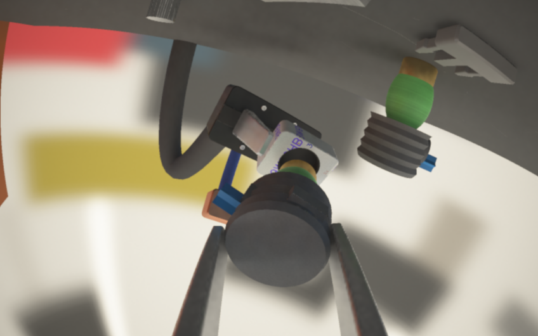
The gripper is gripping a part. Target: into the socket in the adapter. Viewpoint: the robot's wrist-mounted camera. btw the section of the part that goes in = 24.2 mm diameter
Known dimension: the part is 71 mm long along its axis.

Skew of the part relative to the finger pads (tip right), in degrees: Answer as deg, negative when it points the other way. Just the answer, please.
12
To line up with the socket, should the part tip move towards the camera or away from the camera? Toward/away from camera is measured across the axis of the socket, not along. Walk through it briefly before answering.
Tip at [297, 177], socket at [298, 166]
Gap along the axis ≈ 7.7 mm
Pushed straight in, it lands at [296, 169]
Its miss has a component of 3.4 px away from the camera
Scale that way ≈ 1.26 px/mm
Offset = 3.4 / 1.26 = 2.7 mm
Final answer: Towards
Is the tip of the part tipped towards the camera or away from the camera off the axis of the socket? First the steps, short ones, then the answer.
Tip at [297, 177]
50 mm back along its center line: [283, 222]
If it were straight, that would be at [305, 239]
The difference has a component of 16.0 px towards the camera
At about 1.39 px/mm, that's 16.0 / 1.39 = 11.5 mm
Its tail end leans asin(11.5 / 50) = 13° that way, so its tip points away from the camera
Final answer: Away
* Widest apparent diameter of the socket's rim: 39 px
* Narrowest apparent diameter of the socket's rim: 32 px
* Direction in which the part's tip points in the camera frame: [0.20, -0.43, 0.88]
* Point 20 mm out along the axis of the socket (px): [301, 185]
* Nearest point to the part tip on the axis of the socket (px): [300, 173]
